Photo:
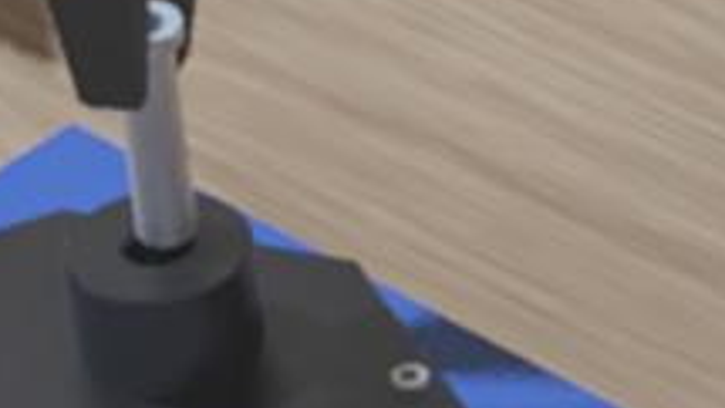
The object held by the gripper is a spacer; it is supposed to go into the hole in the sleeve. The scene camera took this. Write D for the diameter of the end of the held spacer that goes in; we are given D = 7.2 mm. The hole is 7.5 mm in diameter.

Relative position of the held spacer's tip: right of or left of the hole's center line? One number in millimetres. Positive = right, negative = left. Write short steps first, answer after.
Leading end at [167, 229], hole at [156, 243]
Gap along the axis ≈ 0.2 mm
Pushed straight in, it lands at [167, 230]
Its miss has a component of 12.7 px right
Scale that way ≈ 8.51 px/mm
Offset = 12.7 / 8.51 = 1.5 mm
Answer: 1.5

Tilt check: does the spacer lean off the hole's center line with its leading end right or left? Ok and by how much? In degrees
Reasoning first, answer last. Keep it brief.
Leading end at [167, 229]
10 mm back along its center line: [158, 160]
If it were straight, that would be at [158, 160]
The difference has a component of 0.2 px left
At about 8.58 px/mm, that's 0.2 / 8.58 = 0.0 mm
Its back end leans asin(0.0 / 10) = 0° that way
Answer: 0°

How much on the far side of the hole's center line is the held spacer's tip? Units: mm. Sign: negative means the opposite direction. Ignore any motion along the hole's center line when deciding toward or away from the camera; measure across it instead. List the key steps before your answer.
Leading end at [167, 229], hole at [156, 243]
Gap along the axis ≈ 0.2 mm
Pushed straight in, it lands at [167, 230]
Its miss has a component of 11.9 px away from the camera
Scale that way ≈ 4.94 px/mm
Offset = 11.9 / 4.94 = 2.4 mm
Answer: 2.4
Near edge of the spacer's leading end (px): [170, 246]
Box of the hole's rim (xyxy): [125, 225, 188, 262]
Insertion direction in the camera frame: [0.19, 0.81, 0.56]
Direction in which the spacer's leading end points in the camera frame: [0.19, 0.81, 0.56]
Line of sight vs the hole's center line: 54°
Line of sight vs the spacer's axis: 54°
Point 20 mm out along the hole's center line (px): [137, 105]
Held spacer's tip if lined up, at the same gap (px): [156, 242]
